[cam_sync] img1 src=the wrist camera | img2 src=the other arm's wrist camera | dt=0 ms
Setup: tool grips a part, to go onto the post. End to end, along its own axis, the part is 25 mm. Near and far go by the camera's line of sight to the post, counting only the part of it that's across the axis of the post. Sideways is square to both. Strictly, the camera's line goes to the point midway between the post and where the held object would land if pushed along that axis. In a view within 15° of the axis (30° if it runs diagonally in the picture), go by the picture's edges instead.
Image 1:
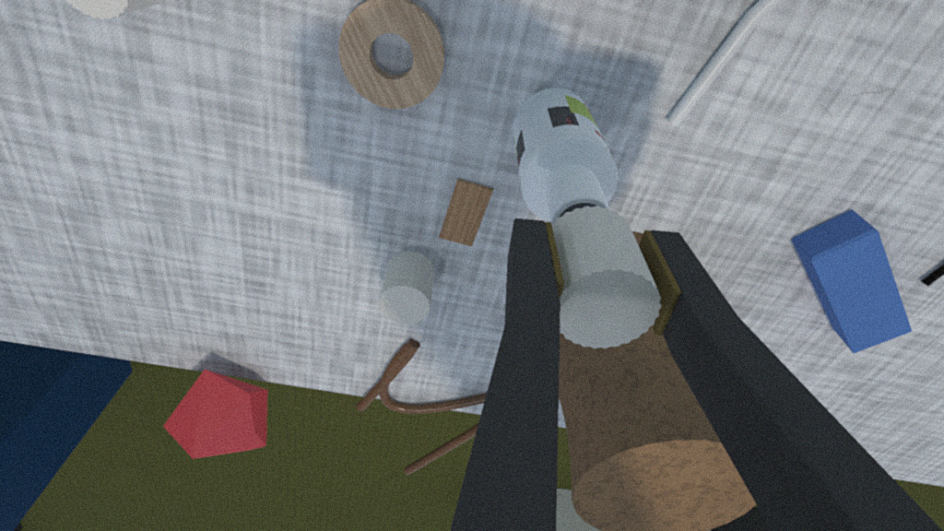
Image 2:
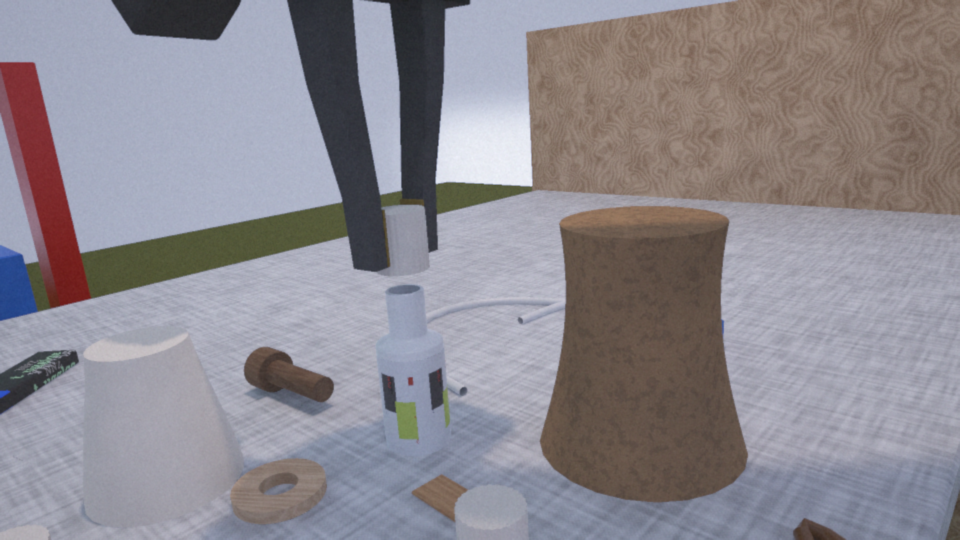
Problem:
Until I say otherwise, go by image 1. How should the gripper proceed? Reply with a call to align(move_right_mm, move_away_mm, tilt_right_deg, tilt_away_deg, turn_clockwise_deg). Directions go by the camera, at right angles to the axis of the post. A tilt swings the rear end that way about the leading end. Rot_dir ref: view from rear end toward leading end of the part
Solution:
align(0.1, -0.3, 0, 0, 0)
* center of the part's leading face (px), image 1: (586, 244)
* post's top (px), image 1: (581, 224)
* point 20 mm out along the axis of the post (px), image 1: (594, 269)
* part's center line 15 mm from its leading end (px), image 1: (597, 281)
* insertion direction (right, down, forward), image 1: [0.02, -0.60, 0.80]
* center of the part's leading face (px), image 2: (403, 268)
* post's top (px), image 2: (404, 289)
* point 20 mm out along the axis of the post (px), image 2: (399, 243)
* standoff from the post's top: 9.1 mm
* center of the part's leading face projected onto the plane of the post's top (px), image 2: (405, 289)
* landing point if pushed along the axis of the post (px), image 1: (581, 225)
